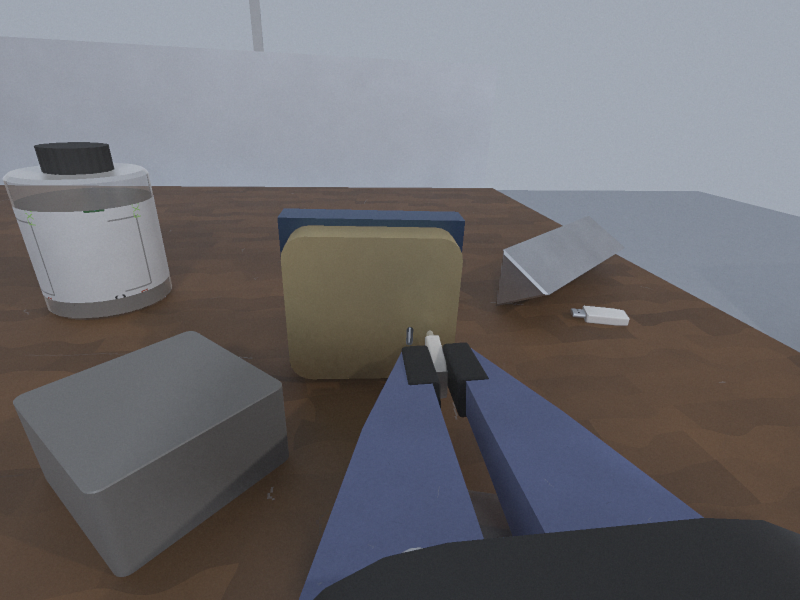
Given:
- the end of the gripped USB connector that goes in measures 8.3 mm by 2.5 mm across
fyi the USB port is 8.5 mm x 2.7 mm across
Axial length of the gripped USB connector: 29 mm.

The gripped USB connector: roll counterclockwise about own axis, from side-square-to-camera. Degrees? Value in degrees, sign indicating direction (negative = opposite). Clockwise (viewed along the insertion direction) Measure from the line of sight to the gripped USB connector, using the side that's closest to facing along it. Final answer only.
-11
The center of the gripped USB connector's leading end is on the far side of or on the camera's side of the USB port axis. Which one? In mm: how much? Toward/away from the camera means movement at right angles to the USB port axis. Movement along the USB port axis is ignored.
2 mm to the far side
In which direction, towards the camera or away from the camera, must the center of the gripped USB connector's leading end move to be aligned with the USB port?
Towards
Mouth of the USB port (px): (409, 336)
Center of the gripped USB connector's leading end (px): (429, 339)
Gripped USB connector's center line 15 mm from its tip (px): (434, 360)
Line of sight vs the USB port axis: 30°
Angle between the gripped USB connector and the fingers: 12°
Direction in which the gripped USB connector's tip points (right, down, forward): [-0.08, -0.47, 0.88]
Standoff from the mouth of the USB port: 2 mm
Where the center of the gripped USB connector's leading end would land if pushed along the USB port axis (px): (428, 336)
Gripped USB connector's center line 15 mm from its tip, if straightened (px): (435, 359)
